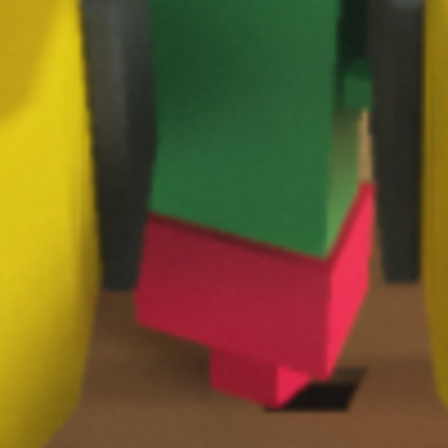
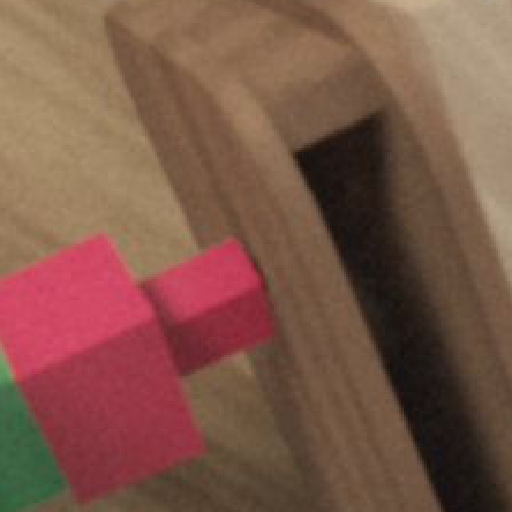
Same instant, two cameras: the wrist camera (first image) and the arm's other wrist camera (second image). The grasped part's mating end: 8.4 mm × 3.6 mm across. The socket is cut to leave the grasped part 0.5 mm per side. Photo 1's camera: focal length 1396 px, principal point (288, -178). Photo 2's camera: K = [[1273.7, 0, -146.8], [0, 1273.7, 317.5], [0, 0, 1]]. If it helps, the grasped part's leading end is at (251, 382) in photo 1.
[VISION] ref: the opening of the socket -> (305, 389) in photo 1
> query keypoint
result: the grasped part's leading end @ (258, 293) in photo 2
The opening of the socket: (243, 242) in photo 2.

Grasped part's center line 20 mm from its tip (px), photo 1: (256, 174)
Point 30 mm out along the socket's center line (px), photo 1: (307, 56)
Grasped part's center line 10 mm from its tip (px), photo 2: (125, 354)
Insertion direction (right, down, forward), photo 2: [0.88, -0.44, -0.15]
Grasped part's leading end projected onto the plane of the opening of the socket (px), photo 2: (263, 290)
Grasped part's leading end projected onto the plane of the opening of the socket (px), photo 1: (251, 386)

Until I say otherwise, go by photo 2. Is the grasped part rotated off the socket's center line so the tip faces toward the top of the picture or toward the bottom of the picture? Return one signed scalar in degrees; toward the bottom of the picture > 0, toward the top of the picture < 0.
0.6

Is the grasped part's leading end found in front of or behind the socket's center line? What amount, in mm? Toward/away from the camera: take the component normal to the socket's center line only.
Behind, 2 mm

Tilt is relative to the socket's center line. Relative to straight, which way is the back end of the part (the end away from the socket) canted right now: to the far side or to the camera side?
Camera side

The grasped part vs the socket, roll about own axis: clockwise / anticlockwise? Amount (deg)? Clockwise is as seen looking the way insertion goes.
Clockwise, 20.3°

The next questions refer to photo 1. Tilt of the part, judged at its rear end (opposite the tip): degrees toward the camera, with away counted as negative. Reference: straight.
1.8°

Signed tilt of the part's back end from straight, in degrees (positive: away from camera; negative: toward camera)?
-1.8°
